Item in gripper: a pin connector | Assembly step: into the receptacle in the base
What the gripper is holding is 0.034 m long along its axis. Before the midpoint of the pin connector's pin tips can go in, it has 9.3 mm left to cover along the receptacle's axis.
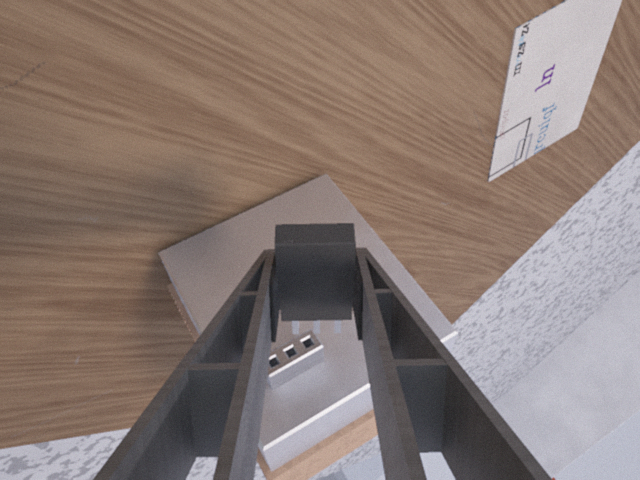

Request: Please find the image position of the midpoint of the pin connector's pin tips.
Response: x=316, y=330
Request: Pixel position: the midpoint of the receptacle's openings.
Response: x=290, y=351
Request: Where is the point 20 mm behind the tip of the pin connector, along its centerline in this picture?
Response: x=315, y=278
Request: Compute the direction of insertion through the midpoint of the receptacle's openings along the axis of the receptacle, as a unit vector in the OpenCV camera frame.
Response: [0.03, 0.58, 0.81]
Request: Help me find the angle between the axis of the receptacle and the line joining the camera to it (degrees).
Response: 25
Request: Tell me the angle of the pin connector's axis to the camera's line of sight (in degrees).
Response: 35
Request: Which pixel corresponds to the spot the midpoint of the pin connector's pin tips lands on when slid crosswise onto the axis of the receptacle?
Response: x=287, y=335
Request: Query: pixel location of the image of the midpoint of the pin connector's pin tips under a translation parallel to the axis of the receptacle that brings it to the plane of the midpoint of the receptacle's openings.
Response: x=318, y=347
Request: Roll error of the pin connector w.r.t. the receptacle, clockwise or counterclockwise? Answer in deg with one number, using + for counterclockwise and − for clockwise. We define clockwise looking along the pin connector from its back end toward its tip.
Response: -30
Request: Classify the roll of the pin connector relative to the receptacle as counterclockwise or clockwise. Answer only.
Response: Clockwise
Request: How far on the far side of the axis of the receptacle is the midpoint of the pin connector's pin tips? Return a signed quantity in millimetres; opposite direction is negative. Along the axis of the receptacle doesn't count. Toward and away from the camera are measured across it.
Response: 0.2
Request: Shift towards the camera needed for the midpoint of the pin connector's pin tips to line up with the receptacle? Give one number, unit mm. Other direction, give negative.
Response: 0.2
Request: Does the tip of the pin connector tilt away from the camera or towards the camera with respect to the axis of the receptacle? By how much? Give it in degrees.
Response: 8 degrees towards
